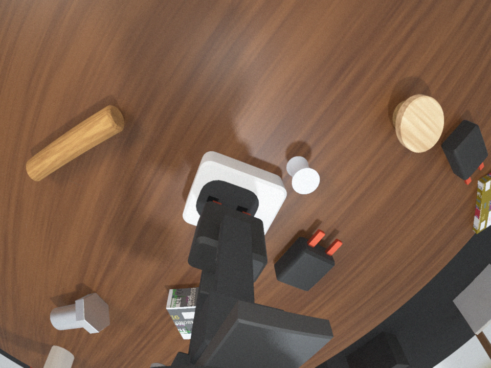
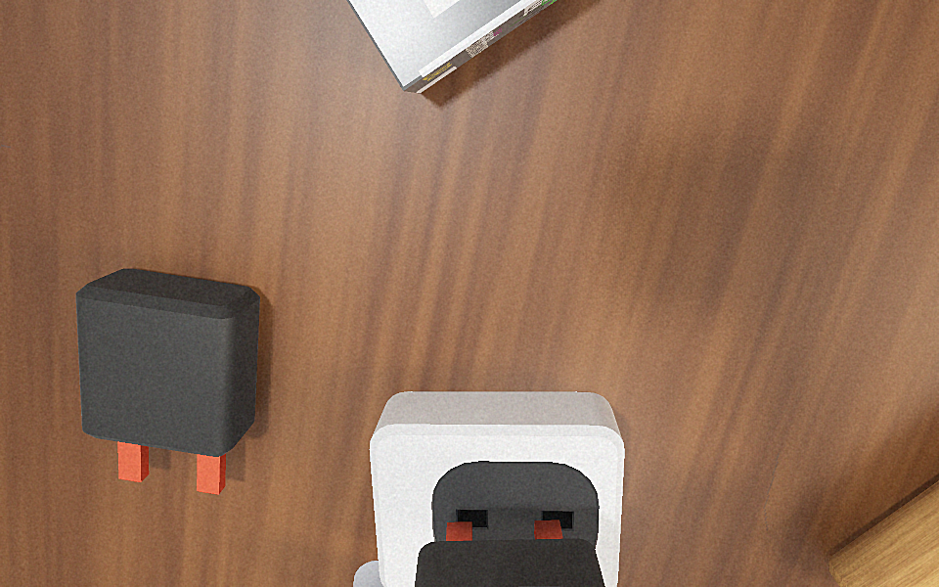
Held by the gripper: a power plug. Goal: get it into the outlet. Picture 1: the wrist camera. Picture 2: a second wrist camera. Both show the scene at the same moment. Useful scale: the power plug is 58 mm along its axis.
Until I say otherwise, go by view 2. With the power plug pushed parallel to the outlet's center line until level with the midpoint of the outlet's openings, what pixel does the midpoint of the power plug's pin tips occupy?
(503, 519)
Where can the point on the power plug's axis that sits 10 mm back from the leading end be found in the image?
(505, 553)
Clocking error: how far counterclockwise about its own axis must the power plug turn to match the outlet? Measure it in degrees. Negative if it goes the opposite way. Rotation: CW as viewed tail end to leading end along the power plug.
0
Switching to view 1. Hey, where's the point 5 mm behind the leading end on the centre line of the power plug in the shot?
(230, 212)
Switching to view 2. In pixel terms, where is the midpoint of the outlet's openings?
(514, 520)
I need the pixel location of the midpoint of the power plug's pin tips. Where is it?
(503, 526)
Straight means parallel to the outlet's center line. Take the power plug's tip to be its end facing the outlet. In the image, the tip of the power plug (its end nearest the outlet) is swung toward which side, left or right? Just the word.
left
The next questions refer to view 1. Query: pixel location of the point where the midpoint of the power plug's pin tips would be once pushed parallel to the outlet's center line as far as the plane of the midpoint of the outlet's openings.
(231, 207)
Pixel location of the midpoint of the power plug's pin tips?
(231, 209)
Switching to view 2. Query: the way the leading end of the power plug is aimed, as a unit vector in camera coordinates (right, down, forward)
[0.00, -0.30, 0.95]
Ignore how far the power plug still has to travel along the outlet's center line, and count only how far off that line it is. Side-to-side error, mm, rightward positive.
-3.0 mm
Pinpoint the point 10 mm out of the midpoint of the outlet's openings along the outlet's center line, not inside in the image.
(515, 545)
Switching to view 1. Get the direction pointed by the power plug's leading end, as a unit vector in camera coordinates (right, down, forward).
[-0.01, -0.41, 0.91]
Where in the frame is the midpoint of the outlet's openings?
(227, 205)
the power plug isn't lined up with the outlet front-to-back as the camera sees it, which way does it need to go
forward, toward the camera
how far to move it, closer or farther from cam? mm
closer, 1.3 mm
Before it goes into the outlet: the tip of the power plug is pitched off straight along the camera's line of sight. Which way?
Away from the lens
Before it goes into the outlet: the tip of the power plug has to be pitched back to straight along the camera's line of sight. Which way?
Toward the lens
